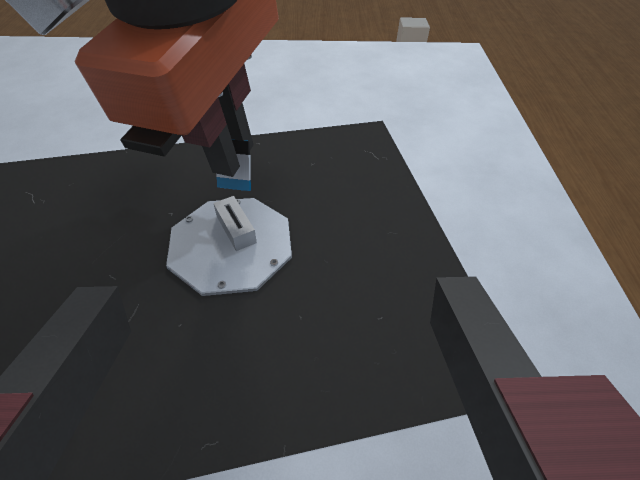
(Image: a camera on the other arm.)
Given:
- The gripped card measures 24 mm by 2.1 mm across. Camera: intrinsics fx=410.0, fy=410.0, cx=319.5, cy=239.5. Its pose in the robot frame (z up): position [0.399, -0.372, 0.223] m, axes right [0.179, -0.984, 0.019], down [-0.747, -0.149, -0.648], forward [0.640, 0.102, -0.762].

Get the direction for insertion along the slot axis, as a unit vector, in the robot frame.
[0.00, 0.00, -1.00]

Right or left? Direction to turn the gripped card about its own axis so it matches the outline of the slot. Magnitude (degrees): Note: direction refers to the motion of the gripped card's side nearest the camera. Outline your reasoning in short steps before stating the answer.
Across its leading end, its midline runs from (217, 187) to (250, 190)
Matched to the slot, that would run from (227, 185) to (240, 192)
So it's rolled about 41° right
=> 41 degrees left

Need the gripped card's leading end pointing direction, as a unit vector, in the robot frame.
[-0.50, -0.07, -0.86]

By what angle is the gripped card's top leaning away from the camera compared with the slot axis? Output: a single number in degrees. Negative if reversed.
+29

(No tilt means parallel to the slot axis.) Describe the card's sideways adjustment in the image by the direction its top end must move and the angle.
Left, 9°

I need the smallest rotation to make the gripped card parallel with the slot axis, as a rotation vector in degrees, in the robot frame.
[4, -30, 0]

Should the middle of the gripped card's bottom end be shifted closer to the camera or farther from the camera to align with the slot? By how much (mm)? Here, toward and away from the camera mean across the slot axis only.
6.4 mm closer

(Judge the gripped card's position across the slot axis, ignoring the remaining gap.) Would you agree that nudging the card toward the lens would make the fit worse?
No

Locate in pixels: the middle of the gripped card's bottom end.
(233, 189)

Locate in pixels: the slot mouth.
(233, 216)

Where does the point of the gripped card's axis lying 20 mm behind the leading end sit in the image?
(232, 158)

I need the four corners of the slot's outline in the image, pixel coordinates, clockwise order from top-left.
(225, 205), (228, 204), (242, 226), (238, 228)

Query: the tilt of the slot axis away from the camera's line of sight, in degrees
45

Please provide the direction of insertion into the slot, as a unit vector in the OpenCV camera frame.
[-0.02, 0.65, 0.76]

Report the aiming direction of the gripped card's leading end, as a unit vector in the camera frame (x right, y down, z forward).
[-0.04, 0.94, 0.33]

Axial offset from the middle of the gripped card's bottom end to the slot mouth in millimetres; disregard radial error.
18.4 mm

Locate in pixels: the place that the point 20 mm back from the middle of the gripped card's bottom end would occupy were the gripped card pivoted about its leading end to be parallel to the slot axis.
(229, 165)

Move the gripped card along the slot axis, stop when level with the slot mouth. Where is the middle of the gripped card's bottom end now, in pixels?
(237, 208)
